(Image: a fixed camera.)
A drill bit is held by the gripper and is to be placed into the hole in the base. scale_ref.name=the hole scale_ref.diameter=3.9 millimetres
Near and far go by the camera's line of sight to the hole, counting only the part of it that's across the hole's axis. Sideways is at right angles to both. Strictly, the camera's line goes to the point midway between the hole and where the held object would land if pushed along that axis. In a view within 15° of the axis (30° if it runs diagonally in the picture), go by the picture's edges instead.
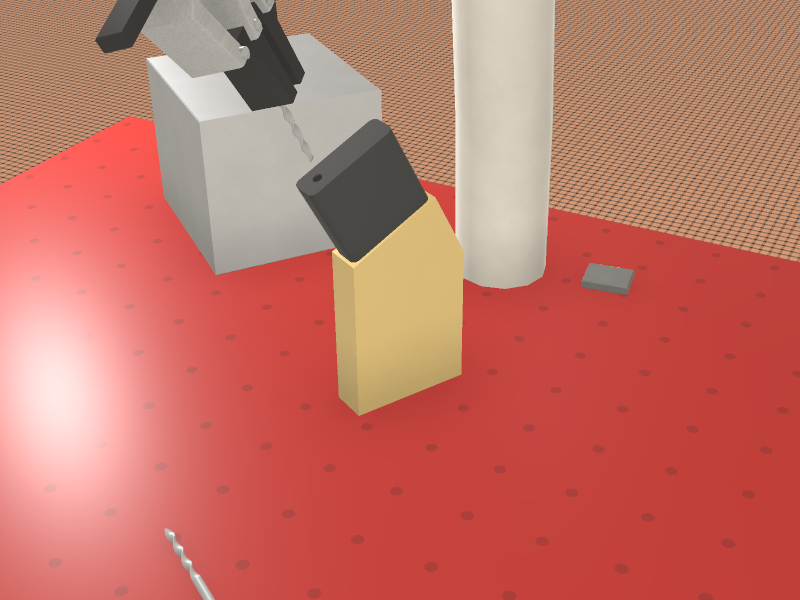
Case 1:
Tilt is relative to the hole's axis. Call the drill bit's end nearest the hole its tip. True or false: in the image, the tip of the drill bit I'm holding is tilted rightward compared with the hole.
False

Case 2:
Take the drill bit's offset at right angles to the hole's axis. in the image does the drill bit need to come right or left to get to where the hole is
left

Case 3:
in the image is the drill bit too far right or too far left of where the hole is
too far right

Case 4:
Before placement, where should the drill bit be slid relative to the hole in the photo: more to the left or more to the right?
It should be slid more to the left.

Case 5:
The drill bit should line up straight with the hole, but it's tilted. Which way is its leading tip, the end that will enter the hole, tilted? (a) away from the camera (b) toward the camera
a

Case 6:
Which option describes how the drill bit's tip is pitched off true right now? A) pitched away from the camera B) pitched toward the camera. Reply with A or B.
A
